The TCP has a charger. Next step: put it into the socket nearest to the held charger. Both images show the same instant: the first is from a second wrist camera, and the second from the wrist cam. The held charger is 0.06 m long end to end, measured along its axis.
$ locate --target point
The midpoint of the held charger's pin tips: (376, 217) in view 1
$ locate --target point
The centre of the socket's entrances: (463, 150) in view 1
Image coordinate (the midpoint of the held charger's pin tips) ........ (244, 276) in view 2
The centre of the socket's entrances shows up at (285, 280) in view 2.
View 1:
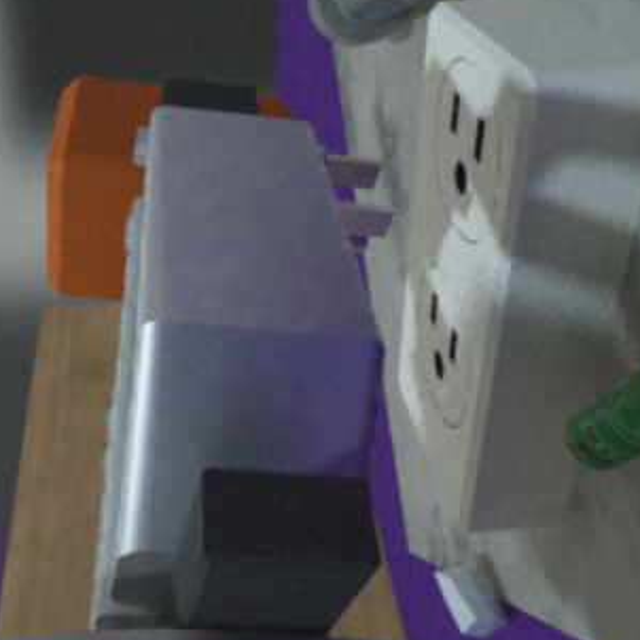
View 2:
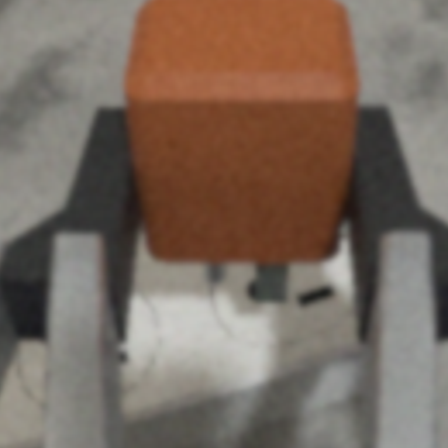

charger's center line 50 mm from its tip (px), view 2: (242, 80)
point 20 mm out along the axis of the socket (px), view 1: (359, 158)
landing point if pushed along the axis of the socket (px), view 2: (261, 323)
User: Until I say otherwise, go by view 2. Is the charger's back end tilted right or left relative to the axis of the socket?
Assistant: right
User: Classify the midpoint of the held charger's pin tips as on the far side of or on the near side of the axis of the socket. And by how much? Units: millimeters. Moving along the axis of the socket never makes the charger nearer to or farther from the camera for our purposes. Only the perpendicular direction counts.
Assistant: near side, 8.8 mm
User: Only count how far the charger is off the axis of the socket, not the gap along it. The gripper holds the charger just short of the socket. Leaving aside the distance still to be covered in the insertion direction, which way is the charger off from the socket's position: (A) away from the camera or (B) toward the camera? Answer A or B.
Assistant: B
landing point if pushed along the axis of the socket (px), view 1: (475, 210)
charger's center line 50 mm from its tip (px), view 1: (108, 191)
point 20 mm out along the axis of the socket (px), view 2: (270, 227)
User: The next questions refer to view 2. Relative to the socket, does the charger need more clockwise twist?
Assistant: No.
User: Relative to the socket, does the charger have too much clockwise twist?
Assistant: Yes.
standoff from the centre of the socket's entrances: 18.5 mm
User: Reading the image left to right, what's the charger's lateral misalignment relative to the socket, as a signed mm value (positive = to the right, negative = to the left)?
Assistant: -8.0 mm
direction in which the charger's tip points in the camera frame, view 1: [0.99, 0.10, 0.08]
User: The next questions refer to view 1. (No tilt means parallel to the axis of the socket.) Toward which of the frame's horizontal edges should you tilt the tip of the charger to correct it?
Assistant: Toward the top edge
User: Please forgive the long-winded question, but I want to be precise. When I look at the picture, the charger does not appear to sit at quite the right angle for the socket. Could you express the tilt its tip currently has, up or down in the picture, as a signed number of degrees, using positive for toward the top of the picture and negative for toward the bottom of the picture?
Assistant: -10.0°
